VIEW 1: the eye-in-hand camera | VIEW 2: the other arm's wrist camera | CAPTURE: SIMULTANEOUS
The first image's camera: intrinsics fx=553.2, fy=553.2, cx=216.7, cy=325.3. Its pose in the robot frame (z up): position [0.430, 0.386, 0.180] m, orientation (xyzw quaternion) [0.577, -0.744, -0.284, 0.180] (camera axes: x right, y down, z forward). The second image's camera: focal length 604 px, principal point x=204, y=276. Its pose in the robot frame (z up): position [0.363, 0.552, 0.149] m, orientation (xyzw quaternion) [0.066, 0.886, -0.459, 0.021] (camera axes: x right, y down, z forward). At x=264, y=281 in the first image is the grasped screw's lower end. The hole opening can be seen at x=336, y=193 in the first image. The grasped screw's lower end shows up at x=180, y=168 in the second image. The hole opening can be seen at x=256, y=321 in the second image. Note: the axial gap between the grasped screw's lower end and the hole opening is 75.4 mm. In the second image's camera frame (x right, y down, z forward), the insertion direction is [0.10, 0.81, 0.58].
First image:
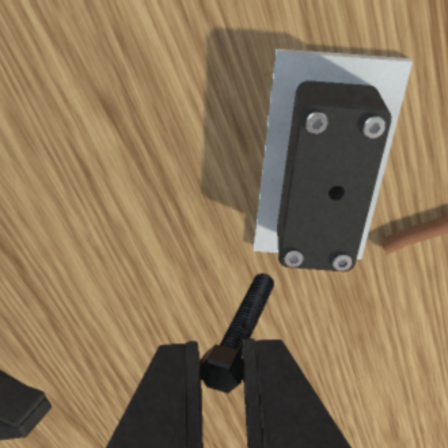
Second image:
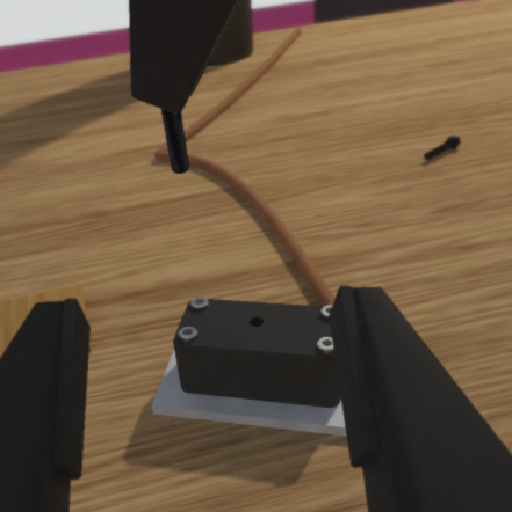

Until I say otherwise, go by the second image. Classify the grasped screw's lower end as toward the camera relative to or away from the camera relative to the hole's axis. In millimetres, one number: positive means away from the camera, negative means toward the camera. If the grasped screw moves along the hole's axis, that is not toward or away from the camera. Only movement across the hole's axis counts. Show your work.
The second image: tip at x=180, y=168, hole at x=256, y=321
The first image: tip at x=264, y=281, hole at x=336, y=193
Let g be the gap along the axis, d the offset away from the second image's camera, and s the offset to the right in the second image
s ≈ -19.1 mm
In the second image it looks 42.6 mm out along the axis: 0.77 g + 0.64 d + 0.04 s = 42.6
In the first image it looks -19.6 mm across the axis (right is positive): 0.99 d - 0.15 s = -19.6
Solving: g = 75.2 mm, d = -22.7 mm
=> -22.7
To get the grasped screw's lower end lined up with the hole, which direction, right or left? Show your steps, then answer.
Tip at x=180, y=168, hole at x=256, y=321
Gap along the axis ≈ 75.4 mm
Pushed straight in, it lands at x=207, y=368
Its miss has a component of 53.5 px left
Scale that way ≈ 2.8 px/mm
Offset = 53.5 / 2.8 = 19.1 mm
=> right
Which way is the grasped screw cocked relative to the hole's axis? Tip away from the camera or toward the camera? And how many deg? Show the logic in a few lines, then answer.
If it were straight, the grasped screw would be seen about 65° from end-on
It's seen about 48° from end-on
Its tail end leans 65 - 48 = 17° toward the camera, so its tip points away from the camera
=> away, 17 deg
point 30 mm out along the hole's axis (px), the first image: x=347, y=237
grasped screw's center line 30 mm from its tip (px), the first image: x=218, y=375
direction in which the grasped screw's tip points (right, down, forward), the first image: [0.34, -0.63, 0.70]
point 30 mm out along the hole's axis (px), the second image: x=252, y=254
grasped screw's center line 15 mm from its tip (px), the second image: x=173, y=123
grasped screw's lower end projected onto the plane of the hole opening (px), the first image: x=262, y=150
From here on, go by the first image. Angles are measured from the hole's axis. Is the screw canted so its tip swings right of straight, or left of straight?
Right
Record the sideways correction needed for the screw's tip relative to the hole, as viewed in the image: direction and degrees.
Left, 17°
